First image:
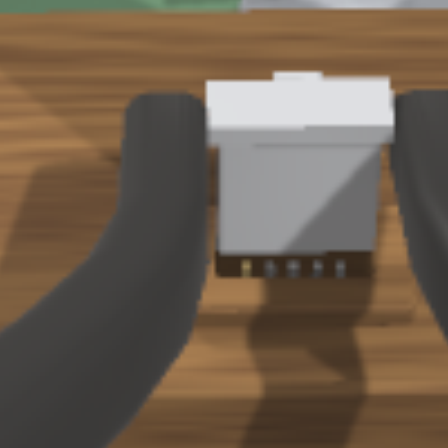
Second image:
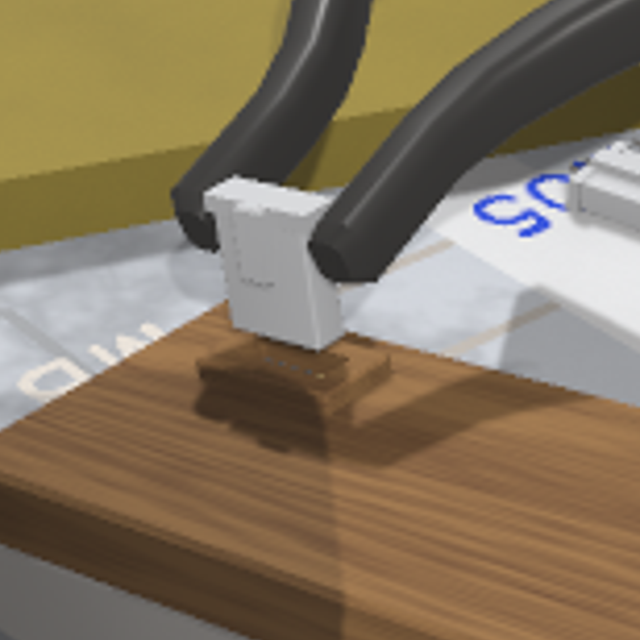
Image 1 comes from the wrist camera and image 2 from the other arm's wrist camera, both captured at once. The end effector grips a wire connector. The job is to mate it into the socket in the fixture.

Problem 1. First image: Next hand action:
It's lined up and straight, so guide it straight in.

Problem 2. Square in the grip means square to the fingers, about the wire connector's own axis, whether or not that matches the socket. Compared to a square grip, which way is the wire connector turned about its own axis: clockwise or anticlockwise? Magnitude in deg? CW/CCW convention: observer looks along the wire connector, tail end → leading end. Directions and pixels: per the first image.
0 degrees

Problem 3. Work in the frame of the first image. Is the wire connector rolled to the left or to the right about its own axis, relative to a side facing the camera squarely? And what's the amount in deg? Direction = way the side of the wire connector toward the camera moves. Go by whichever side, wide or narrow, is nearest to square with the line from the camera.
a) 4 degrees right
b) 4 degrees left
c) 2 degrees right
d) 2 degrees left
a
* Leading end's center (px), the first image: [294, 233]
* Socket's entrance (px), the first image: [294, 254]
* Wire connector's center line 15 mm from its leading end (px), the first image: [299, 110]
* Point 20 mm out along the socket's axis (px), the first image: [300, 91]
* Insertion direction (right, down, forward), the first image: [0.02, 0.77, 0.64]
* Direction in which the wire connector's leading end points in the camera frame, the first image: [0.02, 0.77, 0.64]
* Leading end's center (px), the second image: [288, 332]
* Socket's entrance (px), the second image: [291, 355]
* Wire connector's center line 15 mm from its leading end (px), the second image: [269, 203]
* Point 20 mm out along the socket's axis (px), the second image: [266, 184]
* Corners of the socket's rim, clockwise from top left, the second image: [231, 351], [261, 334], [352, 358], [322, 377]
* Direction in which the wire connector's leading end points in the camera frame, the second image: [0.12, 0.83, 0.54]
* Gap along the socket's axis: 2.8 mm
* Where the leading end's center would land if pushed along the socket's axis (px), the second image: [291, 355]
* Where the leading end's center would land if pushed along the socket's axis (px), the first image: [294, 254]
